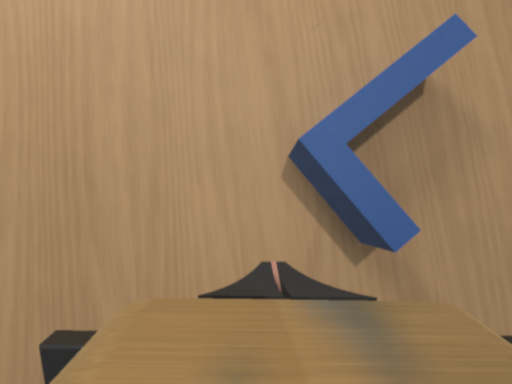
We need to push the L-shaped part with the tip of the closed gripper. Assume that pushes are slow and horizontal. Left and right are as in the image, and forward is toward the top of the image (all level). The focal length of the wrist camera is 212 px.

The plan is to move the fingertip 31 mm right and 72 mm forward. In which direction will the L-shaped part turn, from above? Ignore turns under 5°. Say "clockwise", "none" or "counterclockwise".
clockwise
